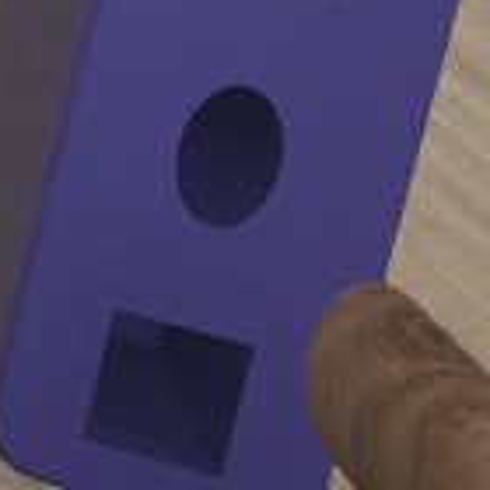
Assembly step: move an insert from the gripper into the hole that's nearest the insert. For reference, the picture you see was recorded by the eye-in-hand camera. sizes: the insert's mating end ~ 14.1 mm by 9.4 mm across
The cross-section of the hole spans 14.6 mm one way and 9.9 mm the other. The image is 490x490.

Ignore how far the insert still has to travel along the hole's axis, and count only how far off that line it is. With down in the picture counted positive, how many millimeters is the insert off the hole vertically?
-1.1 mm
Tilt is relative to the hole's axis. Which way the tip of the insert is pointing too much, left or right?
It points too much to the left.
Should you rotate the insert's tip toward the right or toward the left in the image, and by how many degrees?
Toward the right, 4°
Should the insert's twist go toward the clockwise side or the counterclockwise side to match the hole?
clockwise
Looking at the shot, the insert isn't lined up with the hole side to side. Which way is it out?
Left
